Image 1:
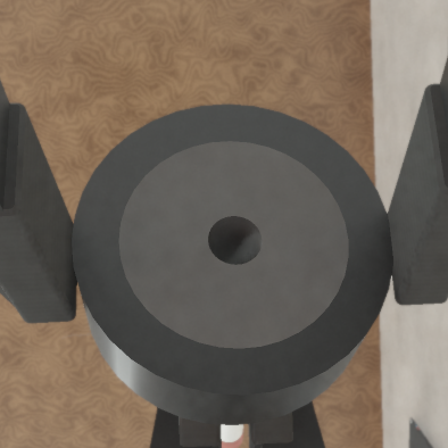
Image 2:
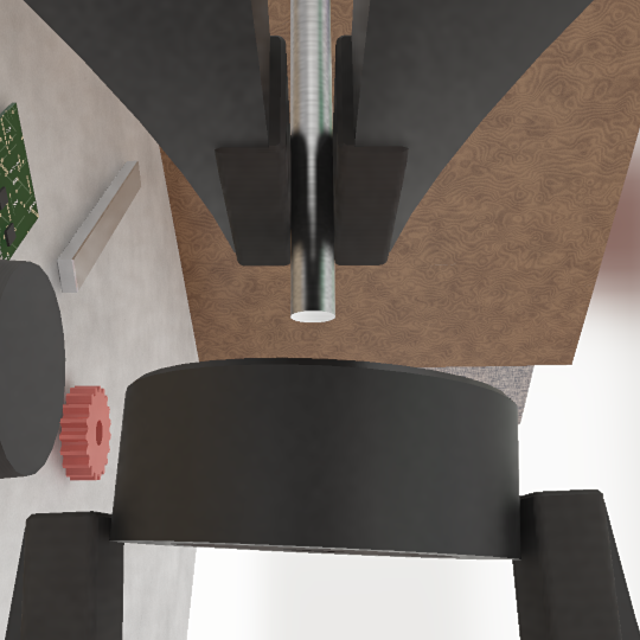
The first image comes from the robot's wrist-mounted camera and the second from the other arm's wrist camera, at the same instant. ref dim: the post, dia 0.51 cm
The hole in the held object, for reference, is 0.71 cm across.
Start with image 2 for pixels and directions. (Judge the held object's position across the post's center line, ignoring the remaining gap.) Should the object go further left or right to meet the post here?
left

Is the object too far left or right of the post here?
right

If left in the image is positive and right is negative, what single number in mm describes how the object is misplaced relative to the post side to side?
-0.9 mm

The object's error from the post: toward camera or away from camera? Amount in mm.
Toward camera, 0.9 mm.

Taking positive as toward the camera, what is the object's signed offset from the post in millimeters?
+0.9 mm

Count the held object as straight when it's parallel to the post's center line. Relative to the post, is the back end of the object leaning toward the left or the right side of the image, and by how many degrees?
Toward the left side, 3 degrees

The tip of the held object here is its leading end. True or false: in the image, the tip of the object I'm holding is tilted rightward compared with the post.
True

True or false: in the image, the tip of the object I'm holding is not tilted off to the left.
True
